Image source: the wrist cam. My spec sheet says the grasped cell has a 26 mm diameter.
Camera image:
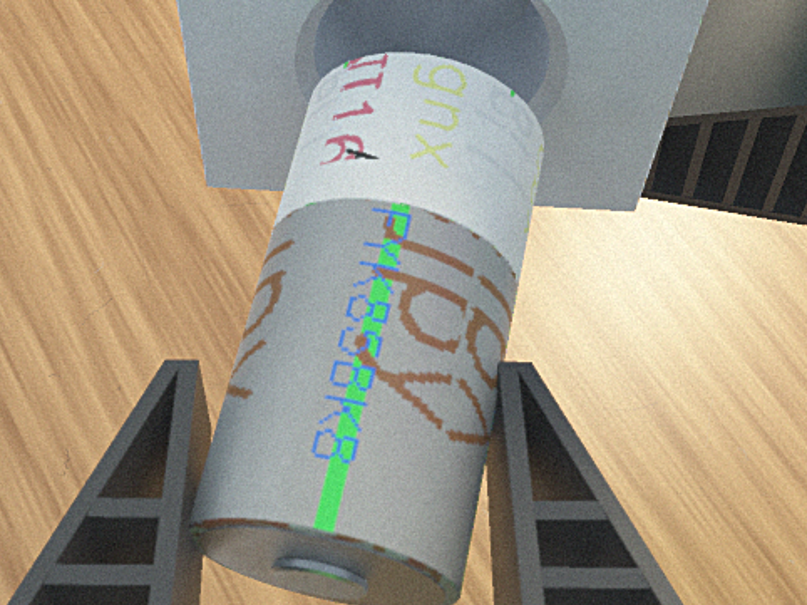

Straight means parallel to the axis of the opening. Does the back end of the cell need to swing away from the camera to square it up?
No
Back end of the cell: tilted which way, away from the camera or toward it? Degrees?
Away from the camera, 7°
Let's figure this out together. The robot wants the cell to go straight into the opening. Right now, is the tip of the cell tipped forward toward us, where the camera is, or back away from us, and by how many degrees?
Forward toward us, 7 degrees.
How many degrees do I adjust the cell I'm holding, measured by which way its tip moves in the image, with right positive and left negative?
-9°
